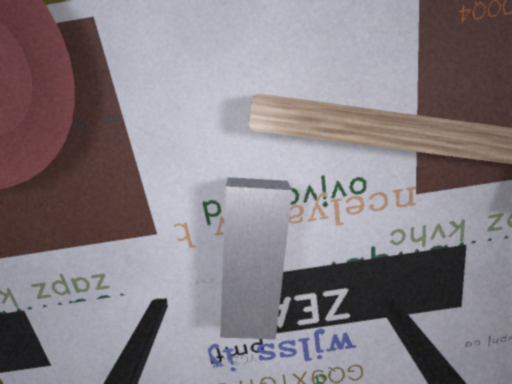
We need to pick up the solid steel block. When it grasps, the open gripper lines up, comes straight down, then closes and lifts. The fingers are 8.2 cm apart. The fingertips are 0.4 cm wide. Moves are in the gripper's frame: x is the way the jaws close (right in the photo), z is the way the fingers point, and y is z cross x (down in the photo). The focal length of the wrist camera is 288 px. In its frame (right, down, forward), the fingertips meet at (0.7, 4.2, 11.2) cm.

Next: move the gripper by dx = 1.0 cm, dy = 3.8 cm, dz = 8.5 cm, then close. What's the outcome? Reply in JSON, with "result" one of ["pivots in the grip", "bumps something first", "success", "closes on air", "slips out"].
{"result": "success"}

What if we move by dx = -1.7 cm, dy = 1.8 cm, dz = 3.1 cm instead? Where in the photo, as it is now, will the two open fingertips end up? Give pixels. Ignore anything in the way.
(153, 290) and (315, 289)

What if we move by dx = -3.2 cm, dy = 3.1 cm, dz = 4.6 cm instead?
(136, 292) and (281, 291)

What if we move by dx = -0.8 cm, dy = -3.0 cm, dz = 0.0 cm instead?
(138, 231) and (369, 230)

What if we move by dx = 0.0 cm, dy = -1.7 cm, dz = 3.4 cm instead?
(183, 224) and (353, 224)

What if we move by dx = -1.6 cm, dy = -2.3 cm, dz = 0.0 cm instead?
(117, 249) and (345, 249)

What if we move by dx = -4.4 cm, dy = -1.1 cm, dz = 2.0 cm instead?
(77, 250) and (265, 249)

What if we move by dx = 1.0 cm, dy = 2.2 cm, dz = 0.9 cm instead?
(200, 331) and (385, 329)

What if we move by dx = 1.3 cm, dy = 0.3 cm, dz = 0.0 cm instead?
(202, 308) and (410, 307)
